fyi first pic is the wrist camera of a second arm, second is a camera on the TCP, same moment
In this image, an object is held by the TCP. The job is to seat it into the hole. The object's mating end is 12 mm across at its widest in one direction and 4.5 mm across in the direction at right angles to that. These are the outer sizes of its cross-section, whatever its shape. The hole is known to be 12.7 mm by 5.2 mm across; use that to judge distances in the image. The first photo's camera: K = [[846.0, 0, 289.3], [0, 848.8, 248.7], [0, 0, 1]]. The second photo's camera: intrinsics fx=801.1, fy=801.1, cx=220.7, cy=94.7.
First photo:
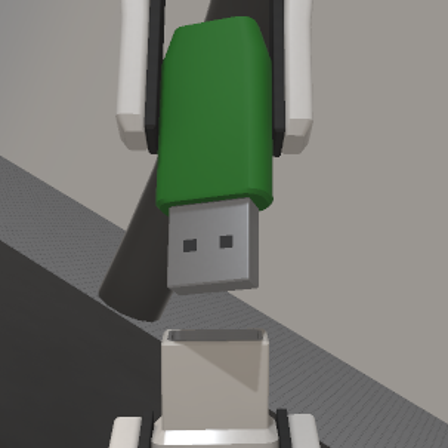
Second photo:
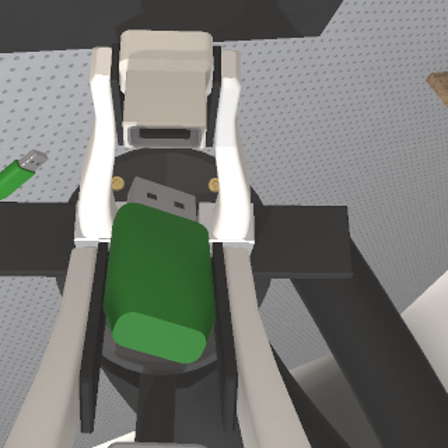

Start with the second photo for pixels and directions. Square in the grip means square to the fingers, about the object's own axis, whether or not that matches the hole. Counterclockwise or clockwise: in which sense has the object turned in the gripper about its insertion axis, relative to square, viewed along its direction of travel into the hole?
Clockwise
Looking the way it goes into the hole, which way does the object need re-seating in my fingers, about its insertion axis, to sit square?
Counterclockwise
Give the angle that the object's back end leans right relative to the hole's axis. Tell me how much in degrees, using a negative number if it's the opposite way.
0
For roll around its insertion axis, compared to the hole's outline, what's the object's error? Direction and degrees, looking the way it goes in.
Clockwise 20°
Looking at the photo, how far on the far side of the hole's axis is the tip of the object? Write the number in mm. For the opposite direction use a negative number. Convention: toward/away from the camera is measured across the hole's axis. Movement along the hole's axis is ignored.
7
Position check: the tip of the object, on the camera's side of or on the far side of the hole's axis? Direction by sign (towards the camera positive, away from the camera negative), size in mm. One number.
-7
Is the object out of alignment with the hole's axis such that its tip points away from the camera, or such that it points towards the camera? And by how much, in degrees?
28° away
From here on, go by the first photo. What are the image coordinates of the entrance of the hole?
(215, 335)
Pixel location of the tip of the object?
(212, 288)
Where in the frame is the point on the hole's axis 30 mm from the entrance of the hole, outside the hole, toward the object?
(215, 129)
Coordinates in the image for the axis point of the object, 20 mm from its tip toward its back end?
(215, 155)
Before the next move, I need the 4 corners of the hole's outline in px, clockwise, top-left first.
(172, 331), (257, 330), (259, 339), (171, 340)
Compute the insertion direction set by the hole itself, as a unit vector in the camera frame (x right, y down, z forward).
[-0.01, 0.99, 0.16]
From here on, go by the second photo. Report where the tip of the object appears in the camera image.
(161, 195)
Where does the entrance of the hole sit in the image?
(164, 137)
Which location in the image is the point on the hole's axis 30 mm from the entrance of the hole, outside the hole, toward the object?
(160, 283)
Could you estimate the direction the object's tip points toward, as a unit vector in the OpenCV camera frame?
[-0.06, -0.37, 0.92]
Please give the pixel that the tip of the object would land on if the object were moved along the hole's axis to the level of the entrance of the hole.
(162, 158)
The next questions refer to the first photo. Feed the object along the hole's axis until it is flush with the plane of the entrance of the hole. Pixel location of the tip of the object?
(212, 348)
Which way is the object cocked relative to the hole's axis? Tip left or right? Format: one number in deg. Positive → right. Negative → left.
-1
